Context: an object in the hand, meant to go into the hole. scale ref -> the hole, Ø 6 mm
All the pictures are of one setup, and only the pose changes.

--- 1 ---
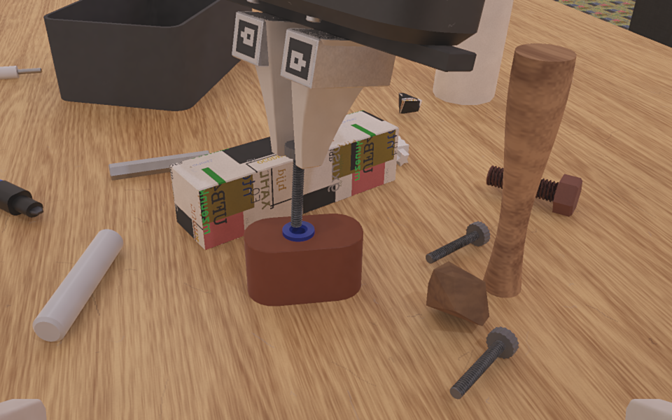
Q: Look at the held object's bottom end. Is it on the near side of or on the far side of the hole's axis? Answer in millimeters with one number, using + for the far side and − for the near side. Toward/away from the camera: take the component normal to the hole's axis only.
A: 2.8
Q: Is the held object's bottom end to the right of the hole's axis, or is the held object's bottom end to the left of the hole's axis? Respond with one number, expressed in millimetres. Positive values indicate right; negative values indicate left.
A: -0.9
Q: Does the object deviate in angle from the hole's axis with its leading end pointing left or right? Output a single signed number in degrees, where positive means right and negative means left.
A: -3
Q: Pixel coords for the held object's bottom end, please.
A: [296, 225]
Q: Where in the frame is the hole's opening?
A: [298, 229]
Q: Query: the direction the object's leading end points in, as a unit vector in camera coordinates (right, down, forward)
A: [-0.06, 0.89, 0.46]

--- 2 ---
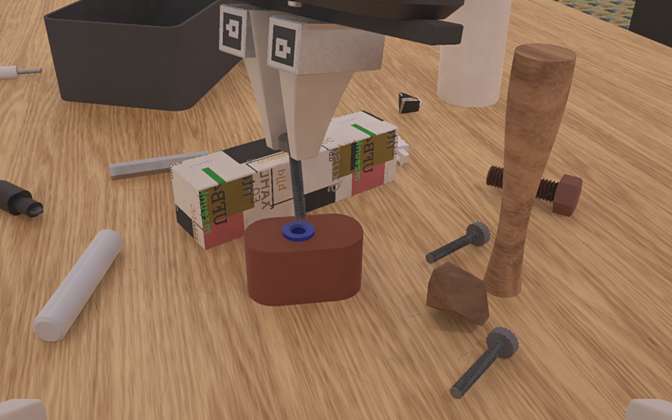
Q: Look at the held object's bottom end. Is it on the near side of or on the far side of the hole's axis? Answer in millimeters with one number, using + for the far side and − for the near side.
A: 1.1
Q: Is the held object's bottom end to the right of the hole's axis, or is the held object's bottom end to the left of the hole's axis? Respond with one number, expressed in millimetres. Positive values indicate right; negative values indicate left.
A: 1.0
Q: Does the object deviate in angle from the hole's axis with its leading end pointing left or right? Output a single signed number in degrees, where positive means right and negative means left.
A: 4
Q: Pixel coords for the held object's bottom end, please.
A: [300, 217]
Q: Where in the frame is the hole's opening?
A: [298, 229]
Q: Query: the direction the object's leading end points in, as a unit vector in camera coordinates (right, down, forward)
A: [0.05, 0.86, 0.50]

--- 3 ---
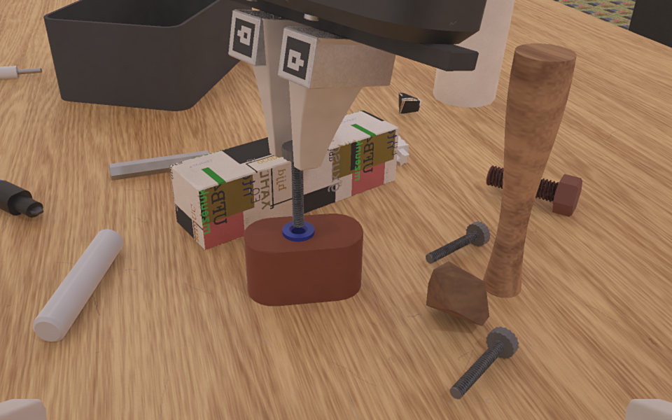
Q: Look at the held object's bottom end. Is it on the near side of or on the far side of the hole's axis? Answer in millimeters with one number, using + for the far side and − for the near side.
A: 0.0
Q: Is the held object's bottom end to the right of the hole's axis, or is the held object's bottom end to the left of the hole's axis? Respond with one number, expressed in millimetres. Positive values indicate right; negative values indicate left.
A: 0.0
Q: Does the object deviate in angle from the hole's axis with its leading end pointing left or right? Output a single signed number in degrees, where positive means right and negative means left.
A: 0
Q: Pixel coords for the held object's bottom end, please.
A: [298, 224]
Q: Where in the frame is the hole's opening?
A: [298, 229]
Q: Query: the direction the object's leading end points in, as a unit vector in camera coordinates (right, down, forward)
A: [-0.02, 0.86, 0.52]

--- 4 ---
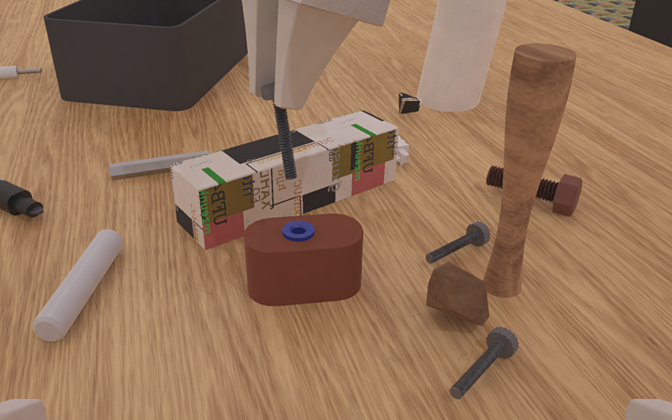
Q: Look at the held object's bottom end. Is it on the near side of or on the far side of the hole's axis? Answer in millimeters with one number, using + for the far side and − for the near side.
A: -7.2
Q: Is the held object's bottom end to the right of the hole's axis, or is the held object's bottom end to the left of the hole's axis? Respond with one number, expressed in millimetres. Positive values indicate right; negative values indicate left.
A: -2.5
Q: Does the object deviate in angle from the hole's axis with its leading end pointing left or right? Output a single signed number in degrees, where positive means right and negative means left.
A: 7
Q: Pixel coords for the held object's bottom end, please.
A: [291, 178]
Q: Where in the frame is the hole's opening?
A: [298, 229]
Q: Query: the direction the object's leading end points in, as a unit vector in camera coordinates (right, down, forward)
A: [0.12, 0.91, 0.38]

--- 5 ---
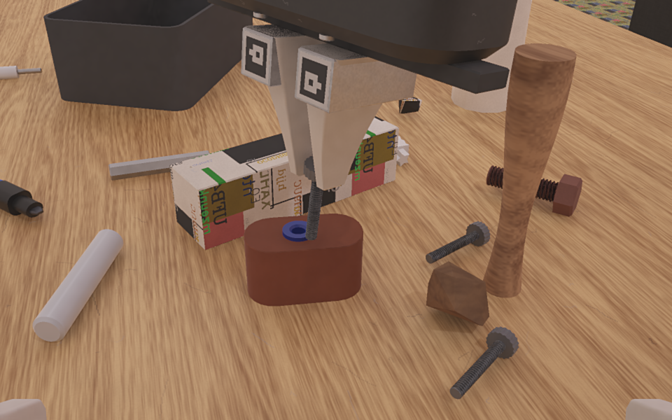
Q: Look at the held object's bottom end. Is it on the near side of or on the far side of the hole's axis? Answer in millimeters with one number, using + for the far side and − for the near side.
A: -8.6
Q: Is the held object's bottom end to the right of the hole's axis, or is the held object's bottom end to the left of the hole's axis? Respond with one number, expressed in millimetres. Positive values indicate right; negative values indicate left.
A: 5.2
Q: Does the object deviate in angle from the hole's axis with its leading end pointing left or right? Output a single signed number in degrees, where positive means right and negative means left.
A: -5
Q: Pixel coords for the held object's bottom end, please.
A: [311, 236]
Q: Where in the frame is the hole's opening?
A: [298, 229]
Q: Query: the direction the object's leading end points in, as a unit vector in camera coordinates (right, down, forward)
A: [-0.12, 0.77, 0.63]

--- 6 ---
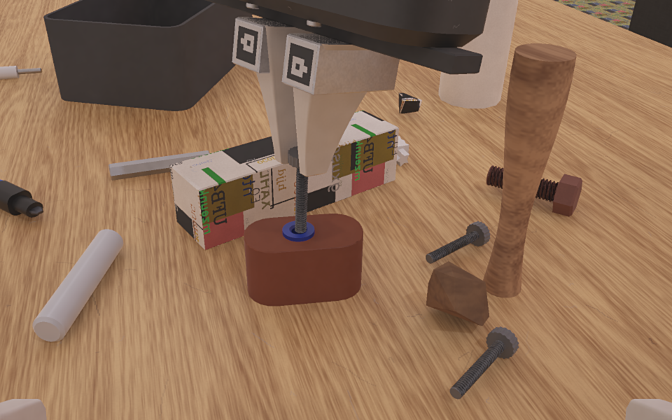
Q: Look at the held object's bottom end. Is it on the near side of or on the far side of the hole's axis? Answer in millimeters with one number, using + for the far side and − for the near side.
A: -1.2
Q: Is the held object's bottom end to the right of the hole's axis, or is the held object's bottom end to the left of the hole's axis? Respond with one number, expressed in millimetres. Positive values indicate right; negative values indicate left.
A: 0.9
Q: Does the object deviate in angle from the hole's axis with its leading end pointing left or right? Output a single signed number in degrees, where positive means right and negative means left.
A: -2
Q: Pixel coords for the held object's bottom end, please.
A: [300, 230]
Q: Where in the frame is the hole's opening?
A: [298, 229]
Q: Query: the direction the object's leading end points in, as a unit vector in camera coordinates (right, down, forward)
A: [-0.05, 0.85, 0.53]
